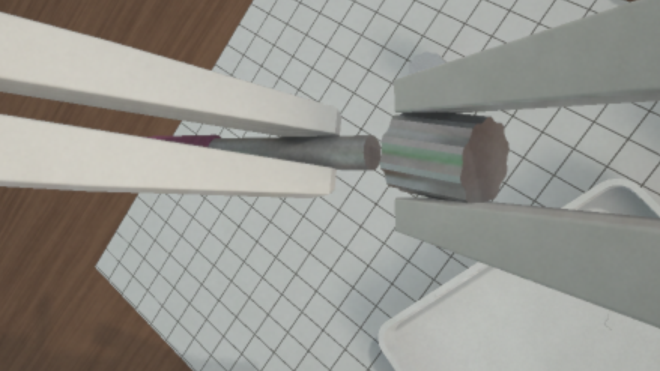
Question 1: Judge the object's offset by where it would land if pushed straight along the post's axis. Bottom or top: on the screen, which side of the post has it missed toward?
top

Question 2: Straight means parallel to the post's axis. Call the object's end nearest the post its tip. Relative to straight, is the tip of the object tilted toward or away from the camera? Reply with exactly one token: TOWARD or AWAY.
AWAY

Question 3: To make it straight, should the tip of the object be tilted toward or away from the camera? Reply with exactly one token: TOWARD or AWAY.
TOWARD

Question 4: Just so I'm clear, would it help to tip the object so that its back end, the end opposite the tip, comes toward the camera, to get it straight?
No

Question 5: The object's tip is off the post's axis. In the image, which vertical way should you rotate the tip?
Down

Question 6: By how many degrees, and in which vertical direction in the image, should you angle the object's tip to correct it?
8° down

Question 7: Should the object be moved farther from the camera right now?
Yes

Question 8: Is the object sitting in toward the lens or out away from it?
in
